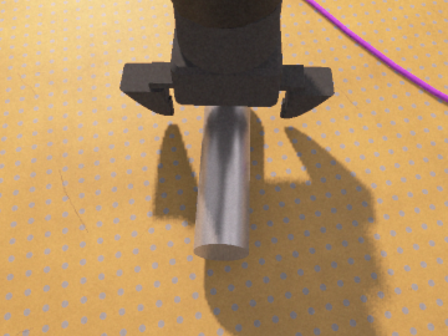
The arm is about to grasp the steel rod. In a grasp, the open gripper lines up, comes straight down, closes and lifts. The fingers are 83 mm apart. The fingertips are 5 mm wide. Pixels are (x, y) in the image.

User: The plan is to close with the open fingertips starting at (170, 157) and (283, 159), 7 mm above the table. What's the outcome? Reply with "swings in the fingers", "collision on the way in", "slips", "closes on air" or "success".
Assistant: success
